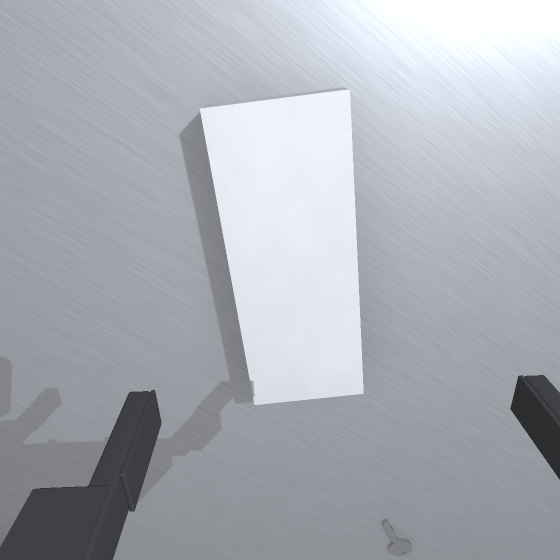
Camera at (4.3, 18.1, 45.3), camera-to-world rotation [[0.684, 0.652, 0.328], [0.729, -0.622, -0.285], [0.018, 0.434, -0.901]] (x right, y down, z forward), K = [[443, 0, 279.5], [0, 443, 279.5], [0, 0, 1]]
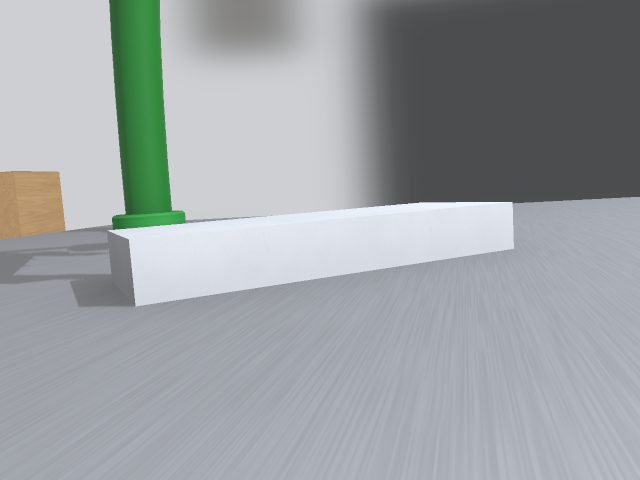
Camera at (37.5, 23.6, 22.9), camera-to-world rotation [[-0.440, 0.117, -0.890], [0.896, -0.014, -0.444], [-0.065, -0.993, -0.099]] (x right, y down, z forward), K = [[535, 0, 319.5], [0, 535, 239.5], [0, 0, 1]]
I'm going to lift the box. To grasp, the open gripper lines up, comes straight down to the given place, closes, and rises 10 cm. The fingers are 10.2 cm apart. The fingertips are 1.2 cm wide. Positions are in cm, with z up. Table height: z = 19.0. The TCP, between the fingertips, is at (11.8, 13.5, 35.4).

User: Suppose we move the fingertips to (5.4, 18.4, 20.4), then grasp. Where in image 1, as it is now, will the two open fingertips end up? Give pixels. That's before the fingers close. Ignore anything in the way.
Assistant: (193, 83) and (391, 75)

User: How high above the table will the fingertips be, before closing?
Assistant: 1.4 cm

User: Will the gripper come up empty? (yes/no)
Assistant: yes
